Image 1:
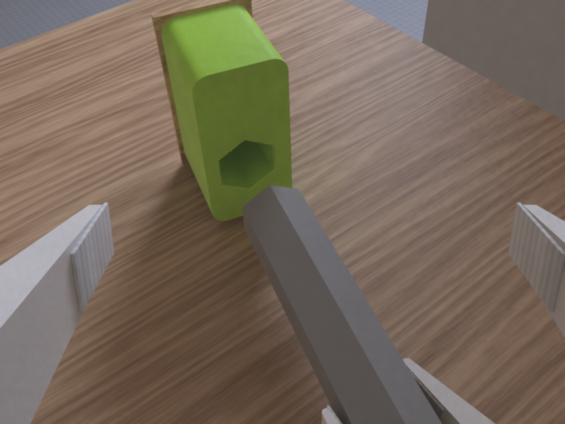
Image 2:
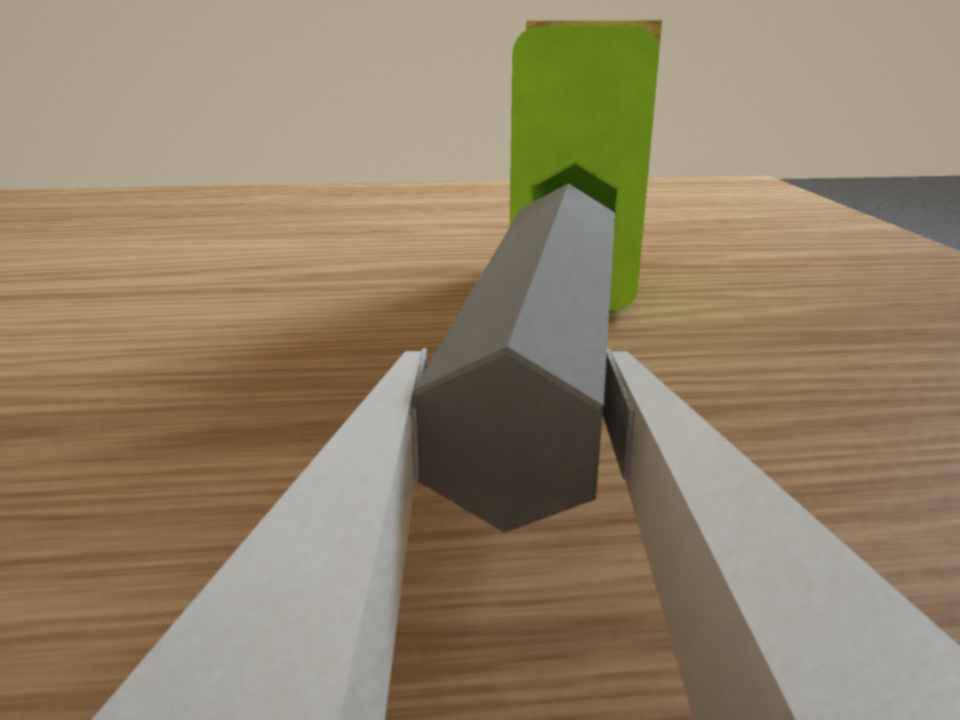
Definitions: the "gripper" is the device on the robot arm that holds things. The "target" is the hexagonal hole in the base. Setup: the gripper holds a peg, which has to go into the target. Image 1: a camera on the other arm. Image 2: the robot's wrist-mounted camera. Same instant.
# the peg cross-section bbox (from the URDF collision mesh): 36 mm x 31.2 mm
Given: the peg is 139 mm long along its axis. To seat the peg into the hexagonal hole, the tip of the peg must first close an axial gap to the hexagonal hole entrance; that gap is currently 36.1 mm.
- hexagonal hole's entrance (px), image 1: (247, 166)
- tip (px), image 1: (270, 208)
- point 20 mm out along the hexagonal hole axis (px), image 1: (260, 188)
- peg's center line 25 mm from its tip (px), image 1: (289, 241)
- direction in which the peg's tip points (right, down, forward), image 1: [-0.37, -0.67, 0.65]
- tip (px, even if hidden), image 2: (565, 237)
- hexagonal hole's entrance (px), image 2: (573, 213)
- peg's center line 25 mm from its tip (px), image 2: (559, 257)
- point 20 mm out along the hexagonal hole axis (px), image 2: (569, 225)
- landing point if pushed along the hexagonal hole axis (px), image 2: (572, 213)
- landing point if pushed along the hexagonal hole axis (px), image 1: (247, 166)

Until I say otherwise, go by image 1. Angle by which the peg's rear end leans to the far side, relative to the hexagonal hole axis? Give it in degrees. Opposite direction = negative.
0
